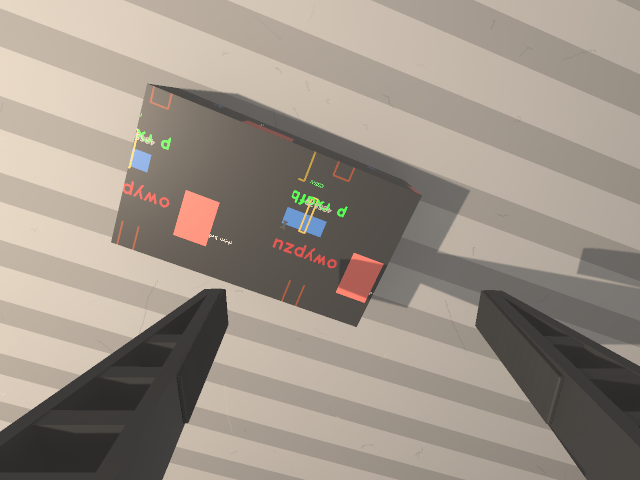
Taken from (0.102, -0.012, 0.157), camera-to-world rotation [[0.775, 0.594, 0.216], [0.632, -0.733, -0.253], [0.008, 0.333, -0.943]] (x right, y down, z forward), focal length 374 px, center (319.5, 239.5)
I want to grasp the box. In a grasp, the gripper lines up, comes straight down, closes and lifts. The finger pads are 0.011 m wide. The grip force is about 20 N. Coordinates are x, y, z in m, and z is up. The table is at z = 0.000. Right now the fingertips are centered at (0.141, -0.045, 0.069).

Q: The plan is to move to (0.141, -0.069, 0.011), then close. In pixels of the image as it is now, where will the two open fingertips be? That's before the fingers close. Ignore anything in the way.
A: (226, 277) and (382, 278)

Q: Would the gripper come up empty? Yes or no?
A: Yes

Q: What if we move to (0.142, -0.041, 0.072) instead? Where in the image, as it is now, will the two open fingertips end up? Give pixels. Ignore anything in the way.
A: (237, 304) and (497, 305)

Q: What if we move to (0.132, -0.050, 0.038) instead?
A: (219, 256) and (413, 257)

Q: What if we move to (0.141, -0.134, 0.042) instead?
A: (115, 426) and (284, 426)

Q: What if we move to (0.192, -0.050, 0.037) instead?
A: (351, 347) and (526, 348)
